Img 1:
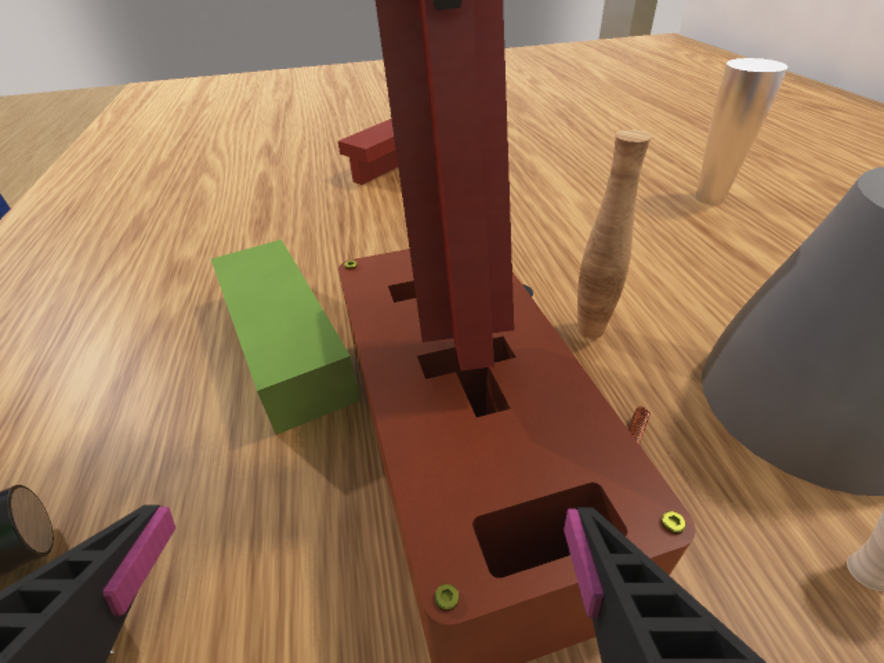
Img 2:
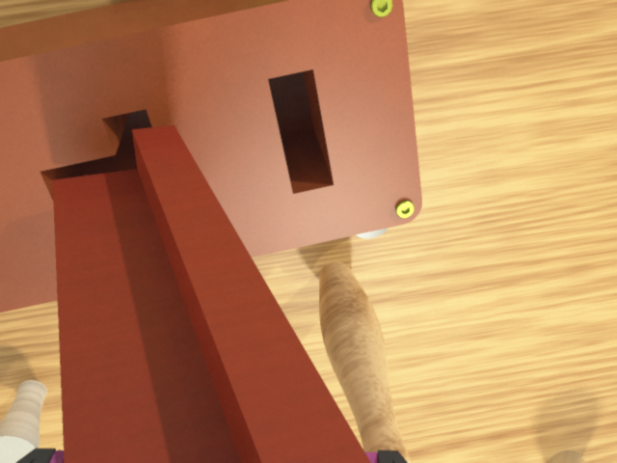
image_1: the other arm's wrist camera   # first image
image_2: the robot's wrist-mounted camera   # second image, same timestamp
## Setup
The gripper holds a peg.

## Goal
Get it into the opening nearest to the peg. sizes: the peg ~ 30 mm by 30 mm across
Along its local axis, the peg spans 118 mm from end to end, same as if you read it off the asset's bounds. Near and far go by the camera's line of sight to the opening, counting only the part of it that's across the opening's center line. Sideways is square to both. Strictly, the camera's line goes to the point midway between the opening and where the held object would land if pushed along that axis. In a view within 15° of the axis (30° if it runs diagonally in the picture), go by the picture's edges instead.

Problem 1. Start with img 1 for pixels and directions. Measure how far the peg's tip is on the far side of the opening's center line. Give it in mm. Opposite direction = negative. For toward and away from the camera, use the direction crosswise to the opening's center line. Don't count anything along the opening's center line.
5
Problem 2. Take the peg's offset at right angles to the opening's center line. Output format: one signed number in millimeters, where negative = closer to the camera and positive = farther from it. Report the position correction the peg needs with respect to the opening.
-5
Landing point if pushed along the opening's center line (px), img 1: [470, 366]
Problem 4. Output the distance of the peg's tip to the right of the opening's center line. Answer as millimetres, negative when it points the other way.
-2
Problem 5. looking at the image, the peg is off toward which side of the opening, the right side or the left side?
the left side
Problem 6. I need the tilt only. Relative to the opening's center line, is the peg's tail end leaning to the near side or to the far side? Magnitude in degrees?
Far side, 13°
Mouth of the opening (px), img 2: [106, 177]
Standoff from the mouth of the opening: 10 mm
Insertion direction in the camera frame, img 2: [-0.12, -0.50, 0.85]
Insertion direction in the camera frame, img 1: [0.04, 0.74, 0.67]
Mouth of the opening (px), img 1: [476, 377]
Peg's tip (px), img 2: [120, 189]
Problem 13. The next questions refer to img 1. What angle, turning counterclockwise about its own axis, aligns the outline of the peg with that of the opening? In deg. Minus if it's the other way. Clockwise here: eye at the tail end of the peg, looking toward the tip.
11
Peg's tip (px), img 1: [470, 343]
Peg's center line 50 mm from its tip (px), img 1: [456, 179]
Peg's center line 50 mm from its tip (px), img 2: [148, 293]
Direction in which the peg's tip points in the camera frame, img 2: [-0.35, -0.44, 0.83]
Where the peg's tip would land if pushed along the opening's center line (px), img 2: [125, 172]
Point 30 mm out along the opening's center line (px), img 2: [85, 234]
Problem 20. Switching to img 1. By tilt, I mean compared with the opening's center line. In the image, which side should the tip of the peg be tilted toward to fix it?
Left
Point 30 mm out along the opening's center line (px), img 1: [477, 302]
